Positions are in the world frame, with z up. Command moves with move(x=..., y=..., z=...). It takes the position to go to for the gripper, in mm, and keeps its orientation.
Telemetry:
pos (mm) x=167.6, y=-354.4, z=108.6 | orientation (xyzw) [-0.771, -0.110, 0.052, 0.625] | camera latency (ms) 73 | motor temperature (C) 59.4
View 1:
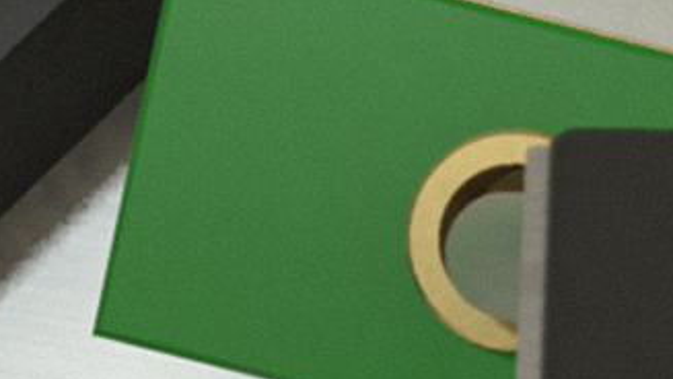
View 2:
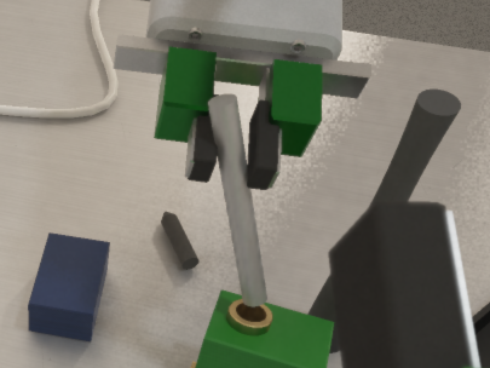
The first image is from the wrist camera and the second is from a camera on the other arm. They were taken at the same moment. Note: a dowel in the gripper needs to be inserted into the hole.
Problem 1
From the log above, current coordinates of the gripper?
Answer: x=167.6, y=-354.4, z=108.6

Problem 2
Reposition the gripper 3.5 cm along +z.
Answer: move(x=167.6, y=-354.4, z=143.6)
